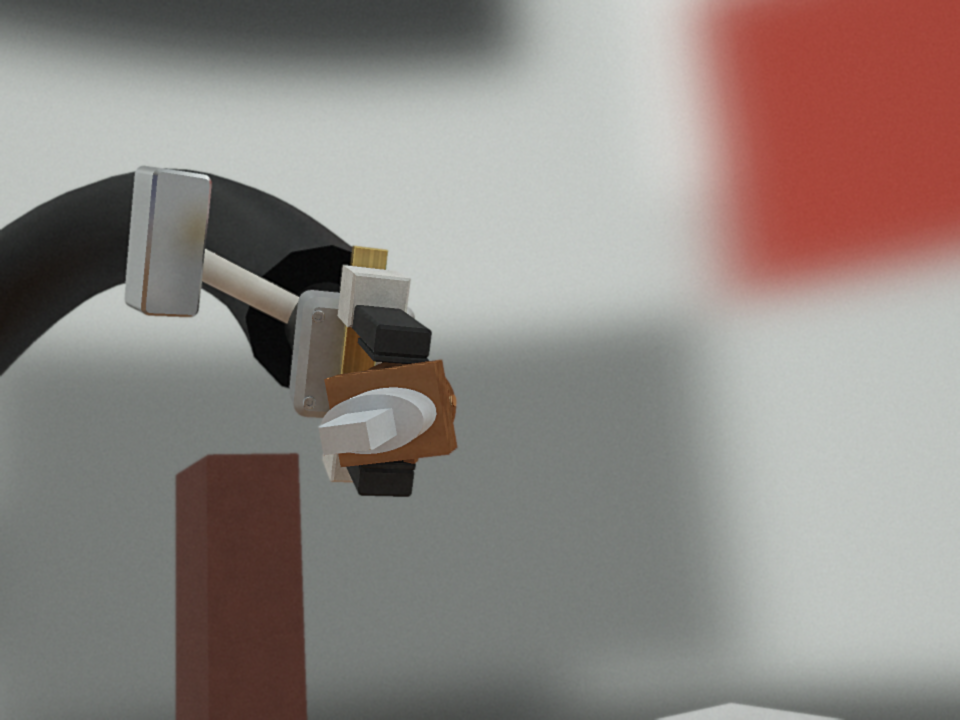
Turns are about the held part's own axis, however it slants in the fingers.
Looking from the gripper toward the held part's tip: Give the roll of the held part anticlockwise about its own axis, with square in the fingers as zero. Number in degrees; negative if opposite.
-17.9
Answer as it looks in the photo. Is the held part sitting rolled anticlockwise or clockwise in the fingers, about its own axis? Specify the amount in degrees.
17.9° anticlockwise
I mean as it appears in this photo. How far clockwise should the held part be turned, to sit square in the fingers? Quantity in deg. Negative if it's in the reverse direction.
+17.9
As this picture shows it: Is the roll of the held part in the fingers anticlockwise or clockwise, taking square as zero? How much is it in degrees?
17.9° anticlockwise
